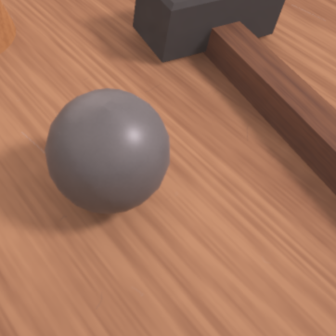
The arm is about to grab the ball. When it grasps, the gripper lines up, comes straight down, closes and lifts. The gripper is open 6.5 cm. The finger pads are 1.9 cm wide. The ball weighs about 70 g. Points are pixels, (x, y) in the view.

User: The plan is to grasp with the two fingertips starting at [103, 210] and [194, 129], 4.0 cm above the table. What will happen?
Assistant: It slips out of the fingers as they lift.
